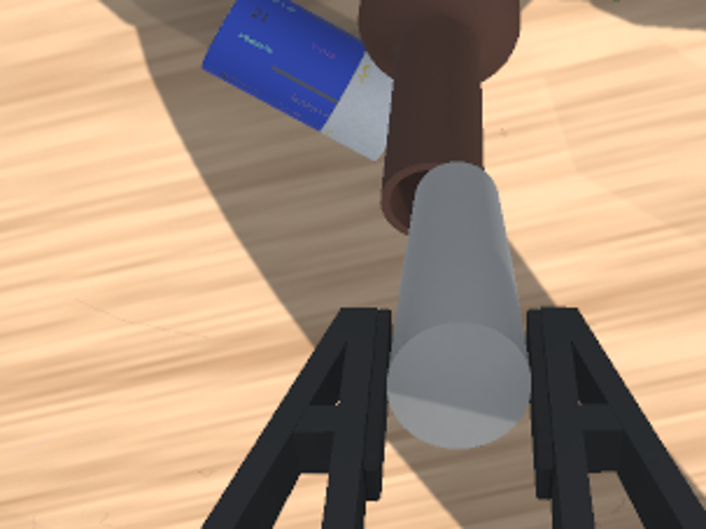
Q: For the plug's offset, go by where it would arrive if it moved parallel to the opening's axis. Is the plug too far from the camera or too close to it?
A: Too close to the camera, by 11.0 mm.

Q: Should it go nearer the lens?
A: No

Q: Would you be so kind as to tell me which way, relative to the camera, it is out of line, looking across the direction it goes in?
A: Toward the camera

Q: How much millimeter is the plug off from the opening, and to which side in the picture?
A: 3.3 mm to the right

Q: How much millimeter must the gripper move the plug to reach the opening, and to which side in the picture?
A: 3.3 mm to the left

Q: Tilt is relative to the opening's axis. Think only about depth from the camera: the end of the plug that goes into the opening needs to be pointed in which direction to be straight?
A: Toward the camera
